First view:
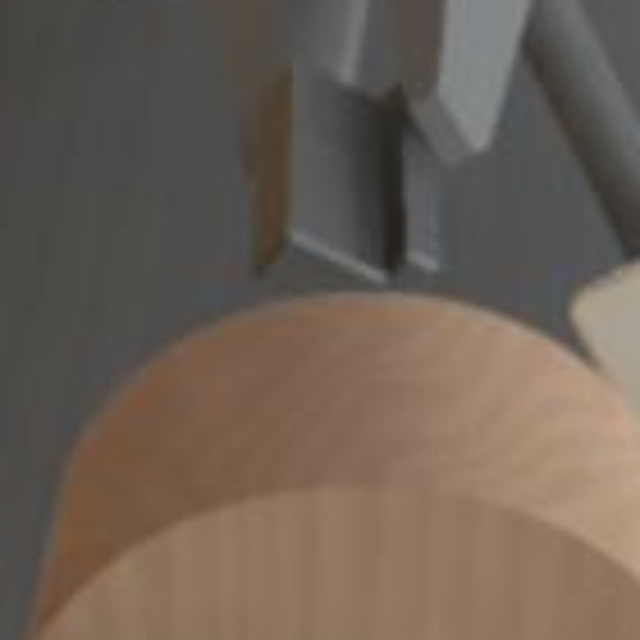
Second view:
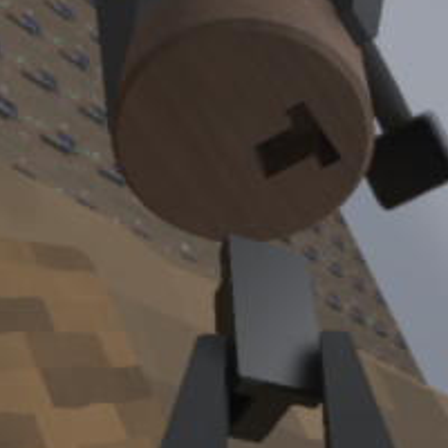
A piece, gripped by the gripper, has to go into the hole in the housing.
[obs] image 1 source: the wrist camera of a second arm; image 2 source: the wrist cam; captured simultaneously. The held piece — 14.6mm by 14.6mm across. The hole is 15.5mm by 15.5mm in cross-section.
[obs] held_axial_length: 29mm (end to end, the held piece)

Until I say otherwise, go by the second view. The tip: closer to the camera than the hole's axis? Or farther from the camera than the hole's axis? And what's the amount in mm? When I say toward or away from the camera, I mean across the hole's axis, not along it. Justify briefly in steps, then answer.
Tip at (248, 269), hole at (288, 148)
Gap along the axis ≈ 29.1 mm
Pushed straight in, it lands at (249, 175)
Its miss has a component of 26.7 px farther from the camera
Scale that way ≈ 4.26 px/mm
Offset = 26.7 / 4.26 = 6.3 mm
Answer: Farther, 6.3 mm
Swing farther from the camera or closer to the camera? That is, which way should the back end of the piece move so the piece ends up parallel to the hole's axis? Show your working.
If it were straight, the piece would be seen about 39° from end-on
It's seen about 48° from end-on
Its back end leans 48 - 39 = 9° farther from the camera, so its tip points closer to the camera
Answer: Closer
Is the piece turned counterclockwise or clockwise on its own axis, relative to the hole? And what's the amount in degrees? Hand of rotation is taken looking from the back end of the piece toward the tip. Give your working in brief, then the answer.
Across its tip, its midline runs from (213, 260) to (283, 278)
Matched to the hole, that would run from (228, 247) to (268, 290)
So it's rolled about 33° counterclockwise
Answer: Counterclockwise, 33°
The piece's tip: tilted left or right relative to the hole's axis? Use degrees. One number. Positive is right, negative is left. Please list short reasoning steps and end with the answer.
Tip at (248, 269)
20 mm back along its center line: (258, 365)
If it were straight, that would be at (248, 352)
The difference has a component of 9.3 px right
At about 6.42 px/mm, that's 9.3 / 6.42 = 1.4 mm
Its back end leans asin(1.4 / 20) = 4° that way, so its tip points left
Answer: -4
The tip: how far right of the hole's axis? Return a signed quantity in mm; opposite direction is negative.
-7.8
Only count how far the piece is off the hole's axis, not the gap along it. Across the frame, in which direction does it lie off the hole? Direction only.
left
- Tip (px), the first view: (335, 287)
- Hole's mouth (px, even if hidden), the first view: (450, 488)
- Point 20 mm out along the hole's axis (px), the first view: (442, 353)
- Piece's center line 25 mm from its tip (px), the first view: (334, 129)
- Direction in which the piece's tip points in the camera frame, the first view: [0.01, 0.62, -0.78]
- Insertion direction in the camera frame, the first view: [0.00, 0.48, -0.88]
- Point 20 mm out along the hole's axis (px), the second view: (292, 208)
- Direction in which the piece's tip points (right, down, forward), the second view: [-0.09, -0.62, 0.78]
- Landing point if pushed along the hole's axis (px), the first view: (330, 474)
